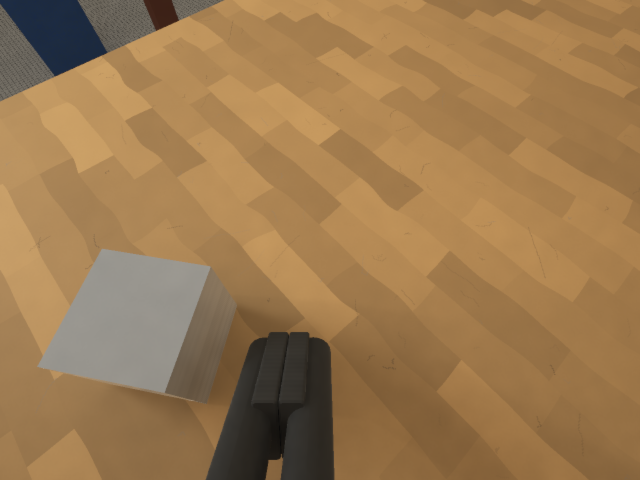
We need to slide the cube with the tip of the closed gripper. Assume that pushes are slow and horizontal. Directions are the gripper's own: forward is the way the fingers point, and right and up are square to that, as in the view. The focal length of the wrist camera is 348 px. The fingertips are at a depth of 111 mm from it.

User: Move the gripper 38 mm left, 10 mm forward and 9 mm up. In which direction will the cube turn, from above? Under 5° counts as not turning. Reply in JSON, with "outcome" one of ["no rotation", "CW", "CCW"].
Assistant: {"outcome": "CCW"}

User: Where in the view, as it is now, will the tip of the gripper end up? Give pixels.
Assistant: (181, 314)

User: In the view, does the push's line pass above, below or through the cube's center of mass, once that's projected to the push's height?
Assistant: Above it

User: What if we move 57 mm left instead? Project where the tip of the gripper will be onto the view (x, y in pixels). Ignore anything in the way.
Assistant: (112, 356)

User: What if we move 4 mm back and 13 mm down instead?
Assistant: (290, 398)

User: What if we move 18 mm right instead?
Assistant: (345, 356)

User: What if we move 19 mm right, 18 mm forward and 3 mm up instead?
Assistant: (347, 317)
